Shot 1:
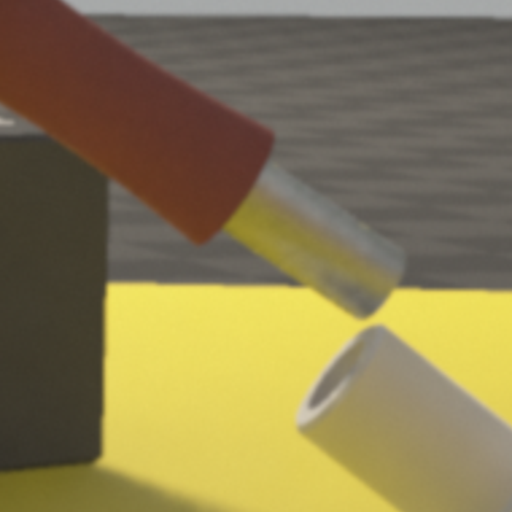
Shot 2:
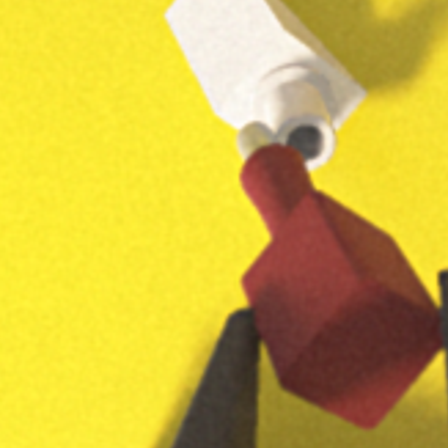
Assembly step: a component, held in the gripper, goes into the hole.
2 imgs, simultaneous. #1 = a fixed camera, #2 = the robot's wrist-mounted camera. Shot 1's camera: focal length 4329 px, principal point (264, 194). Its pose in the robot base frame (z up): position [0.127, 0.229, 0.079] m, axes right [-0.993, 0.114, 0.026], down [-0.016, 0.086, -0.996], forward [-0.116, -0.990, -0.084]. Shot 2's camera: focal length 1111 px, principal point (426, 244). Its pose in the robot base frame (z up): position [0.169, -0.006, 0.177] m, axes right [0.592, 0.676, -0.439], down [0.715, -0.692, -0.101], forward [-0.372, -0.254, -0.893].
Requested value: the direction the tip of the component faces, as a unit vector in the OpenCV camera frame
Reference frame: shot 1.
[0.81, 0.54, 0.25]

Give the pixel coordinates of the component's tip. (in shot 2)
(254, 138)

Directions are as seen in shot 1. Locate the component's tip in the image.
(382, 287)

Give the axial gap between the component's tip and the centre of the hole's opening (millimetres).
0.4

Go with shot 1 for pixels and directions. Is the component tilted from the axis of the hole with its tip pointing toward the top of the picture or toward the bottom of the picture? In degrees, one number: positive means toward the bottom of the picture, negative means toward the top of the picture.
-5

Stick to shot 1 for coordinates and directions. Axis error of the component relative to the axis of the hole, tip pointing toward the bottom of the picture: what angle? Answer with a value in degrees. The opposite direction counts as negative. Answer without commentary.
-5

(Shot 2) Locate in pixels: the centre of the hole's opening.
(306, 143)

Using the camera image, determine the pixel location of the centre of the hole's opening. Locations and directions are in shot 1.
(336, 374)

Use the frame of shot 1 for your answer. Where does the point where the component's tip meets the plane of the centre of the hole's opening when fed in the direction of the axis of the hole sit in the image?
(387, 290)

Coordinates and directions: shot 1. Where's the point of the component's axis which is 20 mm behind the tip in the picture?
(136, 122)

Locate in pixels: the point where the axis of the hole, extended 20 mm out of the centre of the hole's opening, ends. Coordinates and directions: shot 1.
(97, 186)

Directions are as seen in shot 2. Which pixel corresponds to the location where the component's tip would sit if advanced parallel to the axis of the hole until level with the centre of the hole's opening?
(254, 137)

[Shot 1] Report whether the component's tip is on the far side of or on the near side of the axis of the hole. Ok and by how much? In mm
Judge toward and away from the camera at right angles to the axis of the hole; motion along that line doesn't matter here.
3.7 mm to the far side

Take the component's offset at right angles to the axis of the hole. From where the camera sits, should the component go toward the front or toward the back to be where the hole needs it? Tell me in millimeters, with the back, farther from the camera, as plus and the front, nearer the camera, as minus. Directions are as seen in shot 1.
-3.7 mm

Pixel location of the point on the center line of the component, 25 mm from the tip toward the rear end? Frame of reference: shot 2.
(296, 219)

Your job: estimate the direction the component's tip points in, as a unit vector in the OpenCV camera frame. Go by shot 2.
[-0.33, -0.47, 0.82]

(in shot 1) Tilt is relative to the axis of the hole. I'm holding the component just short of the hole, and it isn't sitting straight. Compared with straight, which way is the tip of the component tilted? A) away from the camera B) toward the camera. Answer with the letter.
A
